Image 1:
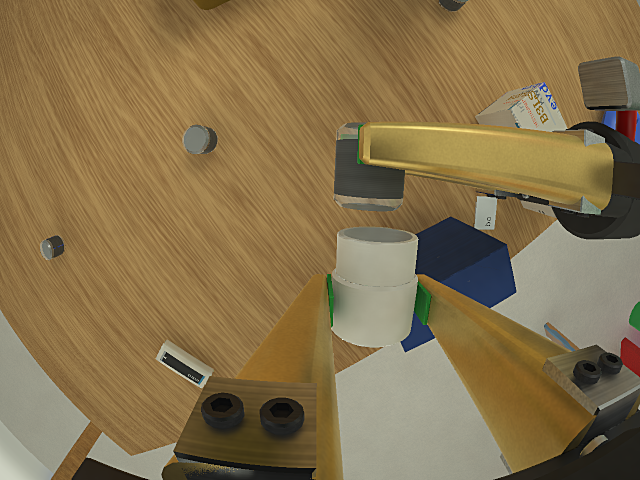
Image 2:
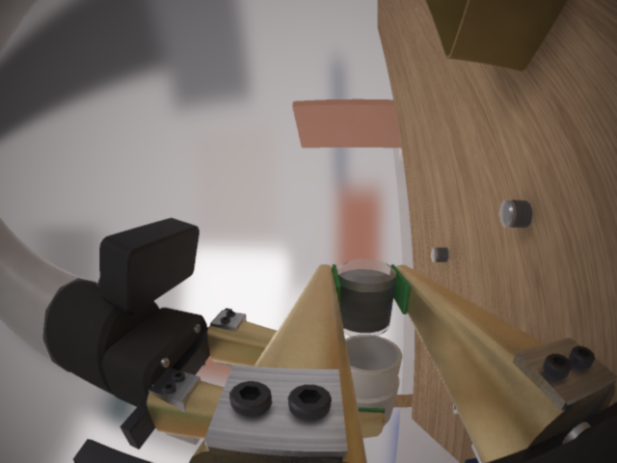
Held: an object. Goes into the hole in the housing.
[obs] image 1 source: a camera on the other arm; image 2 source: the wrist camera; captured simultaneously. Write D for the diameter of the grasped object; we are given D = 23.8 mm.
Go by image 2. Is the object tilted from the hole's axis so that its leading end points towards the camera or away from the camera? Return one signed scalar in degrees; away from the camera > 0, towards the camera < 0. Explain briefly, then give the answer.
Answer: If it were straight, the object would be seen about 59° from end-on
It's seen about 58° from end-on
Its back end leans 59 - 58 = 1° towards the camera, so its leading end points away from the camera
Answer: 1

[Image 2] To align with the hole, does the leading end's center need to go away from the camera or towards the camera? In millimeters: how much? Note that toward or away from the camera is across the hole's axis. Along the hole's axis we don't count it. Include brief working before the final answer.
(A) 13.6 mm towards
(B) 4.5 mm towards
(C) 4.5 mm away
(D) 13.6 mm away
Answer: Image 2: leading end at [362, 326], hole at [368, 352]
Image 1: leading end at [367, 206], hole at [377, 234]
Let g be the gap along the axis, d the offset away from image 2's camera, and s the offset to the right in image 2
s ≈ -4.3 mm
In image 2 it looks 11.0 mm out along the axis: 0.81 g + 0.58 d + 0.01 s = 11.0
In image 1 it looks -4.0 mm across the axis (right is positive): -0.99 d - 0.11 s = -4.0
Solving: g = 10.4 mm, d = 4.5 mm
Answer: B

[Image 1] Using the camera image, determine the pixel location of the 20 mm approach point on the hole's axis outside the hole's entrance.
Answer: [380, 178]

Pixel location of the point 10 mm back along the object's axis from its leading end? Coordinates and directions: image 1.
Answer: [369, 177]

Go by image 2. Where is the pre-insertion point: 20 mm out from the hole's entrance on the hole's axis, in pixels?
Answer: [373, 312]

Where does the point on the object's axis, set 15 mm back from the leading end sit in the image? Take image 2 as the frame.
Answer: [364, 295]

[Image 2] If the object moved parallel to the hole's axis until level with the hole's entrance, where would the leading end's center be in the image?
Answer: [359, 345]

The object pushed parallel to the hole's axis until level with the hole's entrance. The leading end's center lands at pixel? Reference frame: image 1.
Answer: [366, 236]

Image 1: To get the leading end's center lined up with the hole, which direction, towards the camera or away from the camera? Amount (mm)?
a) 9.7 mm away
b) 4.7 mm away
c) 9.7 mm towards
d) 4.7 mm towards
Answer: b

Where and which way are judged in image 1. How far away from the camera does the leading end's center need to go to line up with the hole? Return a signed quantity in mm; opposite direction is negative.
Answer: 4.7
